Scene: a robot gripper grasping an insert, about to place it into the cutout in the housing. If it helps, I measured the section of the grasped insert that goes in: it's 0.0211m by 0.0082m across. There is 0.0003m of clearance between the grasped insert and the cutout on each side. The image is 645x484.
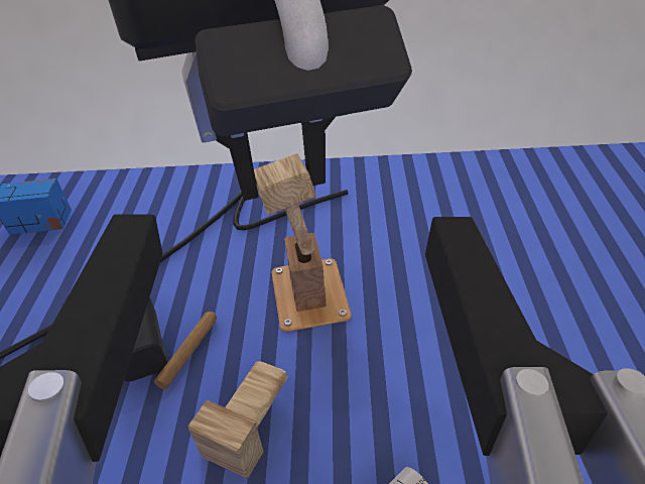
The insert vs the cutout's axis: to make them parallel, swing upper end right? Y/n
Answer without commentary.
Yes
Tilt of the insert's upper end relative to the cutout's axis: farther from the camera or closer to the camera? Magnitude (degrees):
Farther, 8°
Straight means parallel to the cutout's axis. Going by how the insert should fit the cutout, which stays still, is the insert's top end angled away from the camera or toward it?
The top end is angled 8 degrees away from the camera.
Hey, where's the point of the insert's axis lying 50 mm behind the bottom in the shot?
[281, 178]
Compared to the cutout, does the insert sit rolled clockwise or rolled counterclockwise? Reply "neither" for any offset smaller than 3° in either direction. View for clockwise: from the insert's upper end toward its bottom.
Counterclockwise
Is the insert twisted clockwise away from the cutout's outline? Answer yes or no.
No
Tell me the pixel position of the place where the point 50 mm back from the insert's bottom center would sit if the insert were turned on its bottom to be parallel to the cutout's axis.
[298, 181]
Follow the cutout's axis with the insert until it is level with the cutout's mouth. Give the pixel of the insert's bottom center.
[306, 251]
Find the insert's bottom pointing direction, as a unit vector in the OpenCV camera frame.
[0.27, 0.79, 0.55]
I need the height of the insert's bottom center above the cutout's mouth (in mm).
3.7 mm
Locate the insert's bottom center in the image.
[305, 246]
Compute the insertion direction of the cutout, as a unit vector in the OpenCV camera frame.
[0.06, 0.75, 0.66]
